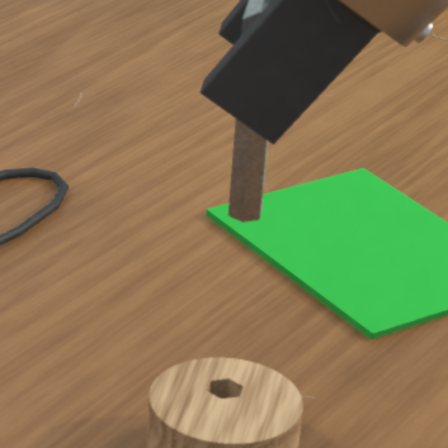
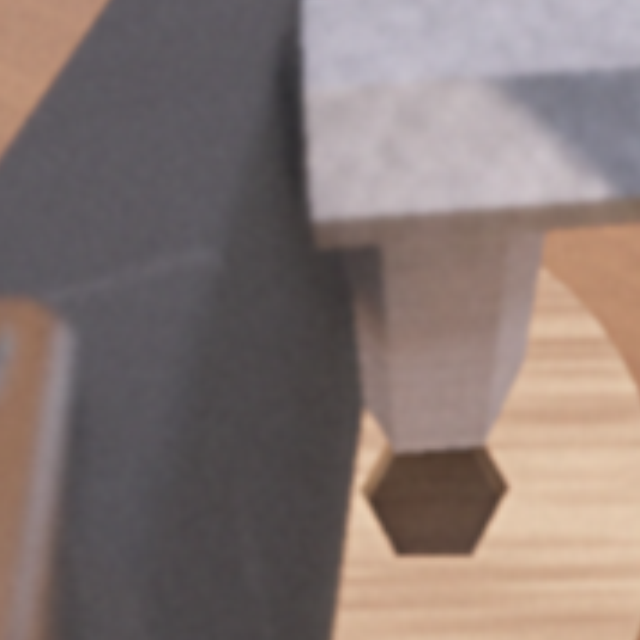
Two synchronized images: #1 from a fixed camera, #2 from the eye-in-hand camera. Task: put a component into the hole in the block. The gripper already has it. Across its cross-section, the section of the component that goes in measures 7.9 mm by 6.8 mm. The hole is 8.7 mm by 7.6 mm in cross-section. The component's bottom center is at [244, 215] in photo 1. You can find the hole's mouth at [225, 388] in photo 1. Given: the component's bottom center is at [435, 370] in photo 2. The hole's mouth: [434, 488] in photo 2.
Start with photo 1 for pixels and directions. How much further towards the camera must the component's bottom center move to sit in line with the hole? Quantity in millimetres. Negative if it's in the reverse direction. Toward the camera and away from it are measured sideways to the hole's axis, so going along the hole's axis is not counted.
0
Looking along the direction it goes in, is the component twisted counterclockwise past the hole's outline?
Yes.
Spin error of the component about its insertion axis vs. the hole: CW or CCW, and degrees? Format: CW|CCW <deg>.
CCW 4
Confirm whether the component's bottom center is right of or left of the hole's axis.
right
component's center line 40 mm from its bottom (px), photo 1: [259, 42]
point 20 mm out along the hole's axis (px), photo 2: [436, 434]
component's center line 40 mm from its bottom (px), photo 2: [439, 147]
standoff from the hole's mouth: 45 mm
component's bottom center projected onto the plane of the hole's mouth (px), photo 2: [430, 508]
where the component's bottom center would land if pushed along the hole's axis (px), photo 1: [229, 389]
